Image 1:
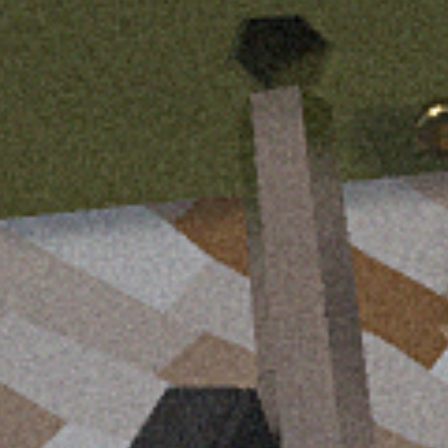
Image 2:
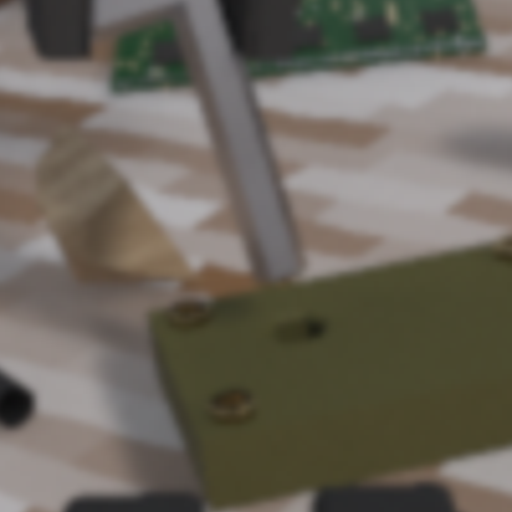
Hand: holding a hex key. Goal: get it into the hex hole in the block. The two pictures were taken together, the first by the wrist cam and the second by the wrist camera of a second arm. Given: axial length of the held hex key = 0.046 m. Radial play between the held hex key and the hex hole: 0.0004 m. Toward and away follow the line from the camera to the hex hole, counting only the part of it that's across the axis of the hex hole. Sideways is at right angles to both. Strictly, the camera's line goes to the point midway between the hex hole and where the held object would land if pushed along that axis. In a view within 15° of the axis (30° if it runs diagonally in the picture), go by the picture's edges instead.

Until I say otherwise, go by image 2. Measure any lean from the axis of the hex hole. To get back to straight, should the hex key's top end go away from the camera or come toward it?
Toward
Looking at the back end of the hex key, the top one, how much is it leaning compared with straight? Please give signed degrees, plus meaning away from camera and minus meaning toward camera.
+16°
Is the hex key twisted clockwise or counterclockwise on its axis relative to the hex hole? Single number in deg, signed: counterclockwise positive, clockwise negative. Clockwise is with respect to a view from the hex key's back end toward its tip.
0
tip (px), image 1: (283, 109)
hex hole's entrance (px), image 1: (283, 57)
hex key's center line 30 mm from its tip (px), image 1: (316, 413)
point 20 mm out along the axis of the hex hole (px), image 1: (252, 189)
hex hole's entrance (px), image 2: (295, 327)
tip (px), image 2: (282, 277)
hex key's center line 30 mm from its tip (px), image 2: (218, 70)
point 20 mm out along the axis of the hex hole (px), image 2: (280, 197)
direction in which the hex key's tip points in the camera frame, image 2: [0.30, 0.94, 0.16]
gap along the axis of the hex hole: 0.78 cm
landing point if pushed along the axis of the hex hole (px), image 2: (289, 327)
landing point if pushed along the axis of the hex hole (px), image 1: (294, 62)
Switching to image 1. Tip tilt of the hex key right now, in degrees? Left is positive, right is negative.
+13°
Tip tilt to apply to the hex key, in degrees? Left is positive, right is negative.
-13°
